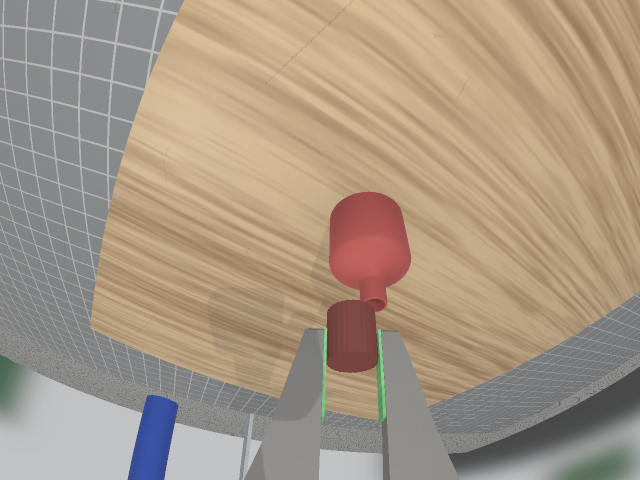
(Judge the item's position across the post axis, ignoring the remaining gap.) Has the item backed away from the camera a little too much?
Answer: No
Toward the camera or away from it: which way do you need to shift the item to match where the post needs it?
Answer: Away
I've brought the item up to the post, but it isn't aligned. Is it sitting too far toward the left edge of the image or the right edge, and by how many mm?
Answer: The left edge, 8.4 mm
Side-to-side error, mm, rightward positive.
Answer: -8.4 mm
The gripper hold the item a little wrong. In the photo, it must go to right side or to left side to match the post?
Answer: Right side
